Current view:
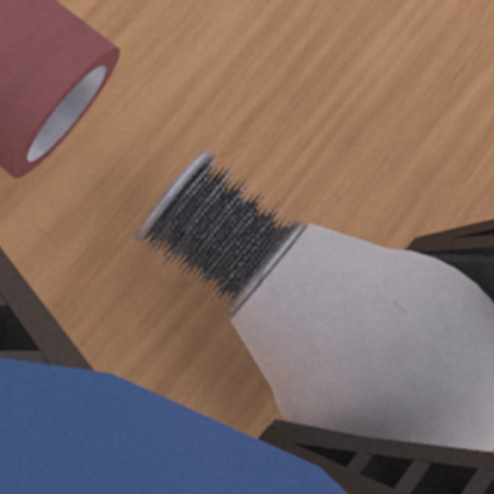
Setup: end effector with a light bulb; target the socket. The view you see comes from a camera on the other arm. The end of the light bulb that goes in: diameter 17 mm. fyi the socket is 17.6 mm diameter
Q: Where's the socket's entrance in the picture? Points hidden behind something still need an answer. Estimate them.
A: [66, 113]
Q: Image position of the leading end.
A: [169, 192]
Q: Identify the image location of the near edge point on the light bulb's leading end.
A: [166, 190]
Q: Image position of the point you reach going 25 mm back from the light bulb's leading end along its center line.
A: [319, 310]
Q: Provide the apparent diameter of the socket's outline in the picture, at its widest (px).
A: 121
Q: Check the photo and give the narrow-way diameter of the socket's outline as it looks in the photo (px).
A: 22
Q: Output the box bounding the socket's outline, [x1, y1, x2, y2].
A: [27, 65, 105, 161]
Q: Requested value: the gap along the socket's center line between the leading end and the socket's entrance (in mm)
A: 18.4
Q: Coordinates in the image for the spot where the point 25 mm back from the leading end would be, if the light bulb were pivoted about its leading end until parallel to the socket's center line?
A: [319, 311]
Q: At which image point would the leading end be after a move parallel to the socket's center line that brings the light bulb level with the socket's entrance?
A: [67, 111]
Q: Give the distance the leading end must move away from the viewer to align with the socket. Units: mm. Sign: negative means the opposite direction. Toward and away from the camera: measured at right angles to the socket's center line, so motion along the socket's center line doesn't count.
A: 0.8
